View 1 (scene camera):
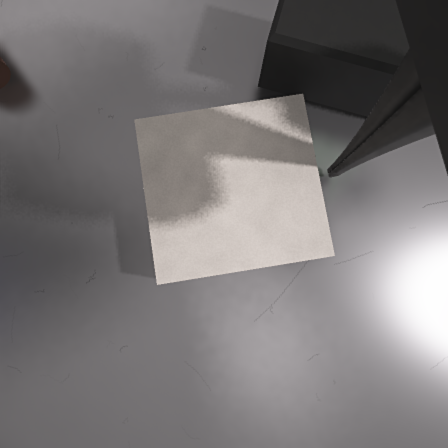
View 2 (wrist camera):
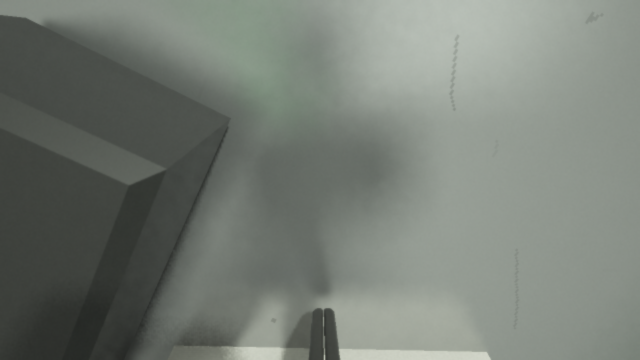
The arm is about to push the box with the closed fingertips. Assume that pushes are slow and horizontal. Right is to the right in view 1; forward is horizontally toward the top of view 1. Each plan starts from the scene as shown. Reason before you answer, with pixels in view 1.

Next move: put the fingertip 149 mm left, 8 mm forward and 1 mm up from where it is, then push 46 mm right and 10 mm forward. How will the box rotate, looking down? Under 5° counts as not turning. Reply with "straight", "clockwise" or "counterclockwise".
Center of mass: (231, 191)
Path: (95, 159) to (169, 143)
Looking along the push, its line passes 39 mm left of the center of mass.
Pushing on the left turns it clockwise.
Answer: clockwise

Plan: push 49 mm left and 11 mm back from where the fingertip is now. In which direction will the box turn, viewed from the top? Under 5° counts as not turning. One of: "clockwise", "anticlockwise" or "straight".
Center of mass: (231, 191)
Path: (332, 172) to (253, 189)
Looking along the push, its line passes 1 mm left of the center of mass.
That leaves almost no lever to turn it.
Answer: straight

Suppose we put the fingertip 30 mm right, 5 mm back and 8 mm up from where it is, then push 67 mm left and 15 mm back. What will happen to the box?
Center of mass: (231, 191)
Path: (386, 177) to (275, 201)
Looking along the push, its line passes 12 mm left of the center of mass.
Pushing on the left turns it clockwise.
Answer: It slides, and turns clockwise by about 5° (seen from above).
